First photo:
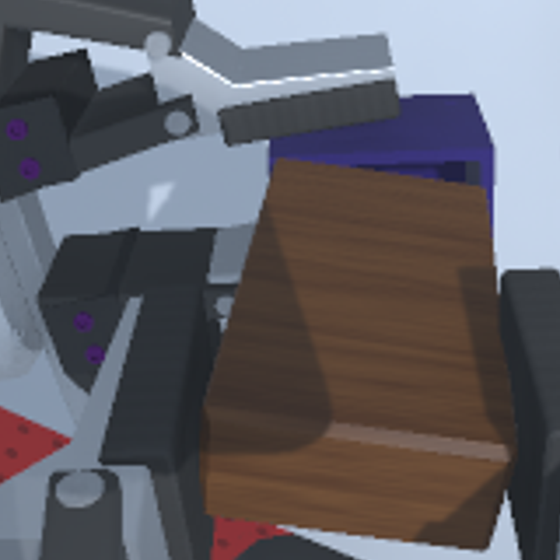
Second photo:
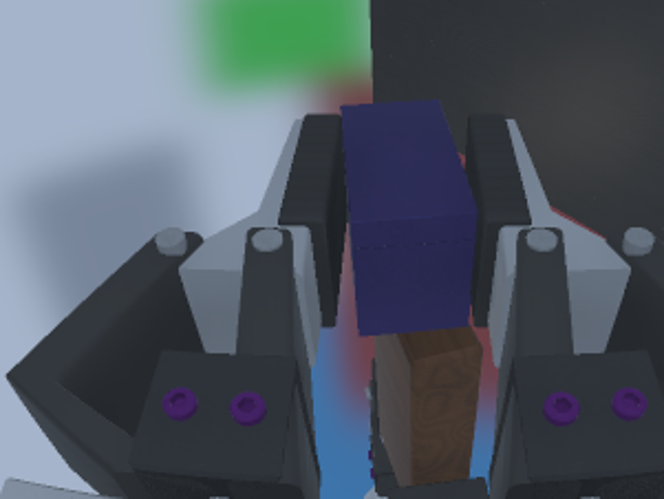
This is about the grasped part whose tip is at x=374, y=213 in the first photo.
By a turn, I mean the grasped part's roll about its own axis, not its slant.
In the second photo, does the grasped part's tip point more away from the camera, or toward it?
Toward
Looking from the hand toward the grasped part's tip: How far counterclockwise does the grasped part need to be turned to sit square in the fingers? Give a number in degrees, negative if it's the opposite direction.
10
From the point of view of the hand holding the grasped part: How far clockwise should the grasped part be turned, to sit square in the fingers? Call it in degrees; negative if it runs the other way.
-10
